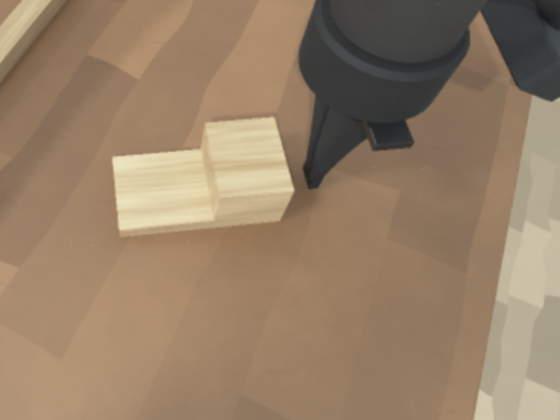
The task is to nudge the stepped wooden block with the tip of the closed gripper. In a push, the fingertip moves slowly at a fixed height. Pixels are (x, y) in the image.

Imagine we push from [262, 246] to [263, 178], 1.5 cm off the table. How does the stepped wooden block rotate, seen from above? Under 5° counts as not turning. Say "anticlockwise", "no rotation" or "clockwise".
anticlockwise
